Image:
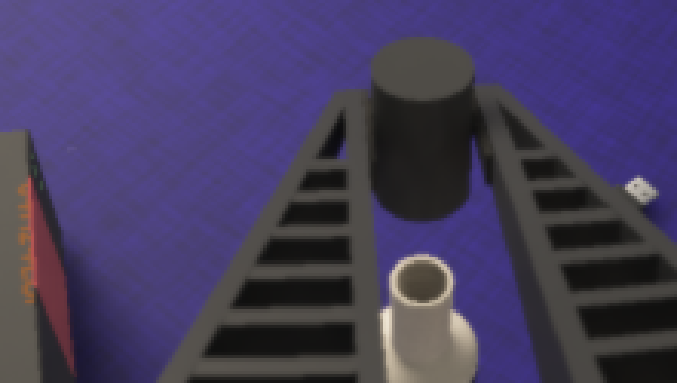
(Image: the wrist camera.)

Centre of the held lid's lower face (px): (421, 189)
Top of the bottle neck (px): (422, 281)
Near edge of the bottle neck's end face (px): (421, 308)
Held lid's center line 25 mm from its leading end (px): (422, 67)
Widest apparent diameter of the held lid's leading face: 97 px
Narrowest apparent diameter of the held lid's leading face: 66 px
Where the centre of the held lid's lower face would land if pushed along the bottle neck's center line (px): (419, 251)
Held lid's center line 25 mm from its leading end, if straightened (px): (425, 87)
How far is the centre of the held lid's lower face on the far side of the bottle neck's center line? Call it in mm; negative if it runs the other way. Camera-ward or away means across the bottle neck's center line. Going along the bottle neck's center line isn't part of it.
6
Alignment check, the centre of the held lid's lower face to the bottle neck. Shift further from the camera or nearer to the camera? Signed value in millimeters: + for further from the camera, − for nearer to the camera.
-6
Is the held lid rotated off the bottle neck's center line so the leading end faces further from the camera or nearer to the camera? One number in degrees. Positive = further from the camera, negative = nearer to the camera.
-10
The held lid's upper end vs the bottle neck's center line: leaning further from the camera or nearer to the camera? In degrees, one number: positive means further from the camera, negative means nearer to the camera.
10
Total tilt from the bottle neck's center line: 10°
